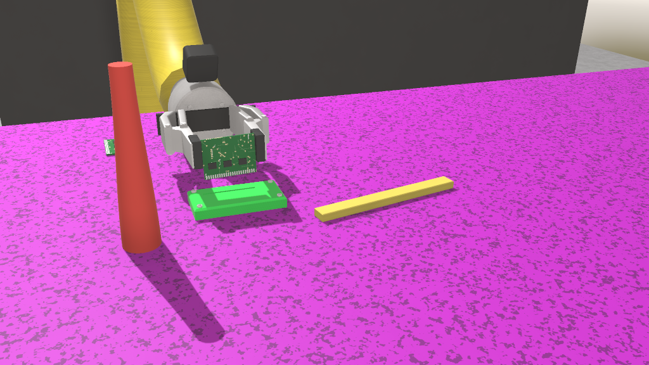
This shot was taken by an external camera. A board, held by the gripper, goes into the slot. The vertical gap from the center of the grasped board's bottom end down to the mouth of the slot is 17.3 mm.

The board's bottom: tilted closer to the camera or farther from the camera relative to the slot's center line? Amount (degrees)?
0°
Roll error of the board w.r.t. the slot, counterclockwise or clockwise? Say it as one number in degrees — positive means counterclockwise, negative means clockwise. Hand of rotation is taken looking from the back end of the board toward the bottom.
0
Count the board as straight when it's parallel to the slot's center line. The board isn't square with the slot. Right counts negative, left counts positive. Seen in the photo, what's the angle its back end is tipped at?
2°
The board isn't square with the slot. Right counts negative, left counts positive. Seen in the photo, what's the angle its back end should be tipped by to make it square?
-2°
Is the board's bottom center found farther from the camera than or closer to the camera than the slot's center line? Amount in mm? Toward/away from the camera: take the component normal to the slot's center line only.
Can't tell exactly from this view: probably between 7 mm closer and 3 mm farther. I'd look again from closer, or from another side.
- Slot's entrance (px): (229,190)
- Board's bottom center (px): (230,175)
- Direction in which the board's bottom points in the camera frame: [0.02, 0.91, 0.42]
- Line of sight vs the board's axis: 66°
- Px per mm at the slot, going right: 1.1
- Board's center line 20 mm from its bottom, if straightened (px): (229,155)
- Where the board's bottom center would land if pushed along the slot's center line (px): (231,192)
